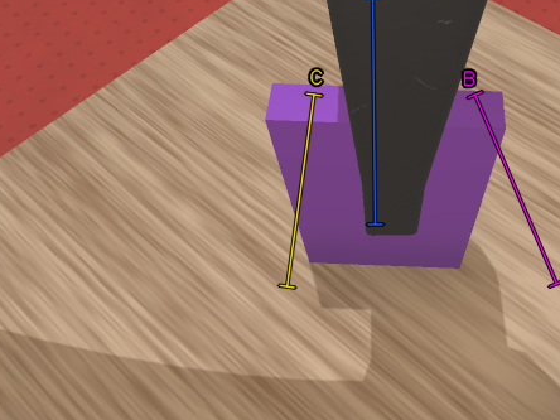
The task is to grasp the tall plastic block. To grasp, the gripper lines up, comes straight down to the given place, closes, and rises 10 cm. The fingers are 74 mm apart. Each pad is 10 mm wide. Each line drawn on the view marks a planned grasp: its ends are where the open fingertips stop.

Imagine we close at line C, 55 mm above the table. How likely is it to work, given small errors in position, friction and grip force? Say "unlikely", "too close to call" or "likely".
likely
